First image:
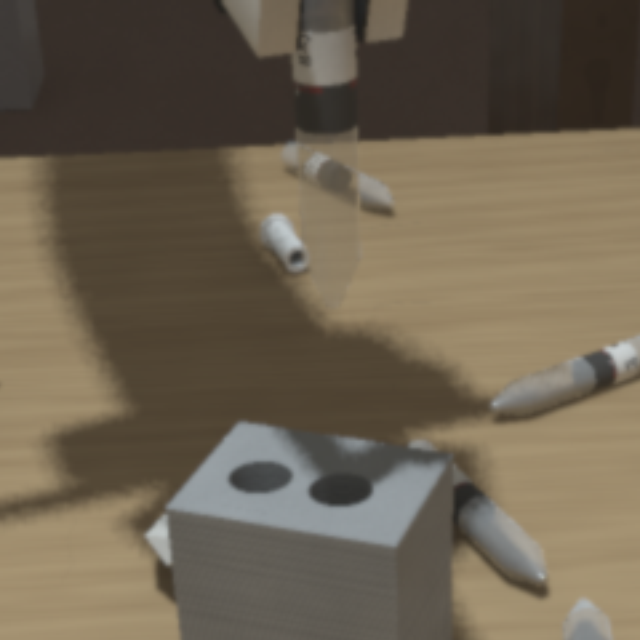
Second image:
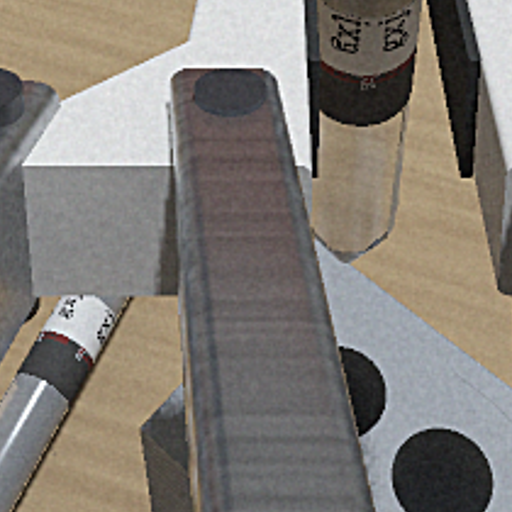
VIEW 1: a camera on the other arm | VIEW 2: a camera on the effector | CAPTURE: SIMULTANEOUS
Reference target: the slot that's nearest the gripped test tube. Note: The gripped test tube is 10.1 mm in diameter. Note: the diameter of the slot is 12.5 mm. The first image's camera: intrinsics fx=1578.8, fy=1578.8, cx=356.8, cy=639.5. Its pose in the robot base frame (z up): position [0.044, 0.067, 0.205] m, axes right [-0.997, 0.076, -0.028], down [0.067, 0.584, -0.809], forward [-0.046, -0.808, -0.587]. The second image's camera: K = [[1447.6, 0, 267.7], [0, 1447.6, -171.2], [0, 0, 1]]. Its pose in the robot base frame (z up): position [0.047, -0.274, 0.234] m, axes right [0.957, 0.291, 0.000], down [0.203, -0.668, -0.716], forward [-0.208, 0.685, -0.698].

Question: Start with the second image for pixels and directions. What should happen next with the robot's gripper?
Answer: Move the gripped test tube 1.0 mm away from the camera. Then slide it straight in.
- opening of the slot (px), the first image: (340, 489)
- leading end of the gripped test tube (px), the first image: (333, 306)
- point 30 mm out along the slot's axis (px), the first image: (335, 344)
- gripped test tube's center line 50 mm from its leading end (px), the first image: (322, 10)
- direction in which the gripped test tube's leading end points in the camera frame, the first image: [0.03, 0.81, 0.59]
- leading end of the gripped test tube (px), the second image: (346, 253)
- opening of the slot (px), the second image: (337, 392)
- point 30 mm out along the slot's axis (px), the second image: (346, 275)
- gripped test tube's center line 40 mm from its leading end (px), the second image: (362, 28)
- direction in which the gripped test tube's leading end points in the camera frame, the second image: [0.00, 0.72, 0.70]
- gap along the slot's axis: 36.8 mm
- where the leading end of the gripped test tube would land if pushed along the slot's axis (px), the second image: (335, 400)
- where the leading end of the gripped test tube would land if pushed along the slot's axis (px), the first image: (340, 487)
